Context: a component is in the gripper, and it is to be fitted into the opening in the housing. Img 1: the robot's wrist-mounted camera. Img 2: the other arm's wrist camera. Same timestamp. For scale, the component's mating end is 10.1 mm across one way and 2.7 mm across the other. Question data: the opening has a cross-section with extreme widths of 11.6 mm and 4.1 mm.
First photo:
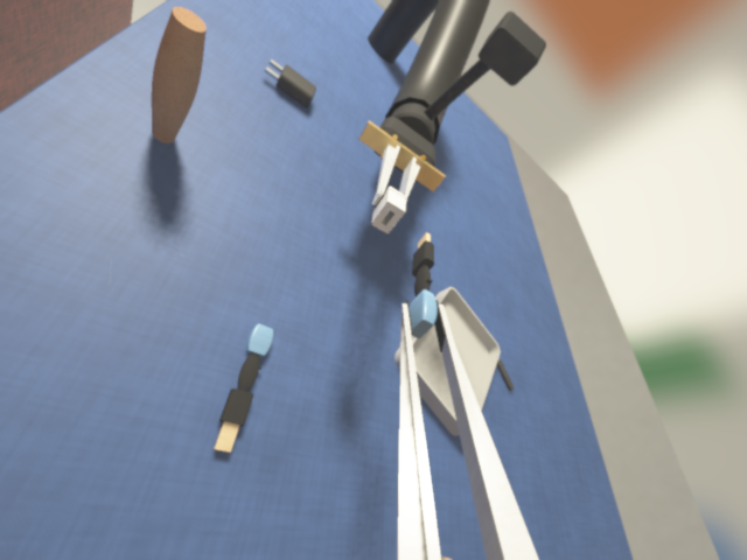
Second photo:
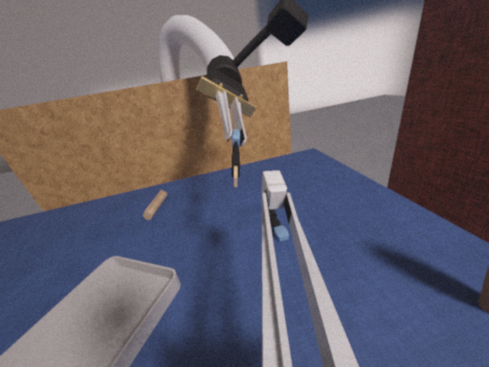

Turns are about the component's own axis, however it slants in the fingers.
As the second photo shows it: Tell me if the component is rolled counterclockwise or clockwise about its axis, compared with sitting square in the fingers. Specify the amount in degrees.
Counterclockwise, 29°

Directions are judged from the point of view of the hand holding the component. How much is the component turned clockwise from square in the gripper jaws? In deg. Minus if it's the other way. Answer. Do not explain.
29

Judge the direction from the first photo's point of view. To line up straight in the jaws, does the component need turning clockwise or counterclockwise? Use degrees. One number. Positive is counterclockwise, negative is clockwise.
29

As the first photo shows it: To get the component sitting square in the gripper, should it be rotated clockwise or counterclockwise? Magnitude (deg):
Counterclockwise, 29°

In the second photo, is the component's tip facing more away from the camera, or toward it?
Toward
